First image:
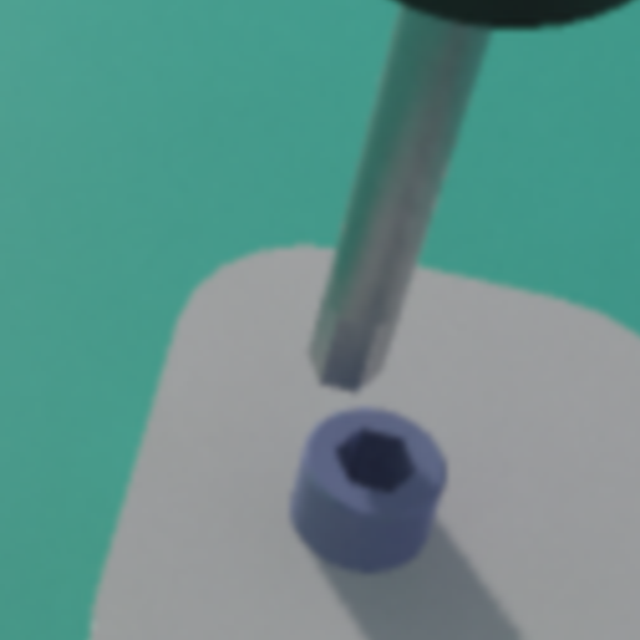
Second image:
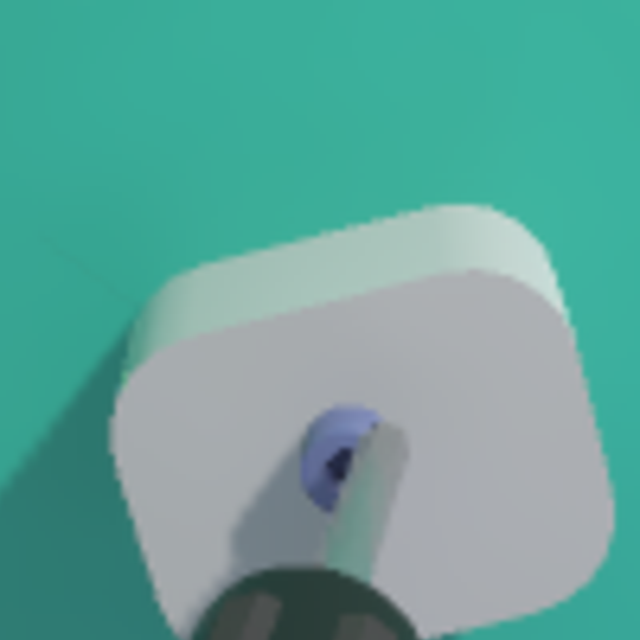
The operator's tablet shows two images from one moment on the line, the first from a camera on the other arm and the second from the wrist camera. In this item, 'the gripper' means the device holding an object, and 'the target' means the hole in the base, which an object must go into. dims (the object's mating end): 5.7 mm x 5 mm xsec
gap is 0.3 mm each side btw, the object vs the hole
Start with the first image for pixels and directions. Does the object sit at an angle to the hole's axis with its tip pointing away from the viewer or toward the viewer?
away
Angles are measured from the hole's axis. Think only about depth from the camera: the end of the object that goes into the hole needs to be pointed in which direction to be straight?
Toward the camera
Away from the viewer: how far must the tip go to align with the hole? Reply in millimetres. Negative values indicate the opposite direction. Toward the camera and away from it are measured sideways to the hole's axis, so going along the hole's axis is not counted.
-5
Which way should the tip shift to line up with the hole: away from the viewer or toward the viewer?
toward
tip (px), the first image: [344, 364]
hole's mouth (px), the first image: [375, 460]
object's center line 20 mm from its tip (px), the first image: [389, 211]
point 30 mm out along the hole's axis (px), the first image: [460, 174]
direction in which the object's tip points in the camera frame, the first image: [-0.03, 0.52, 0.85]
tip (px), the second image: [385, 443]
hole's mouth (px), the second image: [349, 473]
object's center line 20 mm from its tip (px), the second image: [359, 522]
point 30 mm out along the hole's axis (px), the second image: [353, 584]
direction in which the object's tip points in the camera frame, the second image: [0.16, -0.38, 0.91]
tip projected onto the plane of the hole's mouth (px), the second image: [384, 429]
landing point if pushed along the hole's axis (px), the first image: [335, 398]
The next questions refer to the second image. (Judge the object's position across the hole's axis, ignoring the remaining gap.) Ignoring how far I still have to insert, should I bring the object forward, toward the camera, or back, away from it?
I should bring it back.
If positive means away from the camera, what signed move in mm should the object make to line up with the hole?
+5 mm
